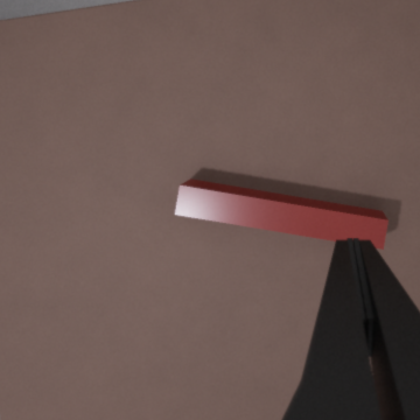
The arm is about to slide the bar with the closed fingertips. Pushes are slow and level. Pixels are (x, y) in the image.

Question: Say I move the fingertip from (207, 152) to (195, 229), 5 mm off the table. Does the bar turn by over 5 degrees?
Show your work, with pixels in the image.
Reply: In the image, it goes mostly down.
The center of mass is at (282, 212).
The push's line passes left of the center of mass.
Pushing down, left of the center of mass, turns it counterclockwise.
Answer: Yes.
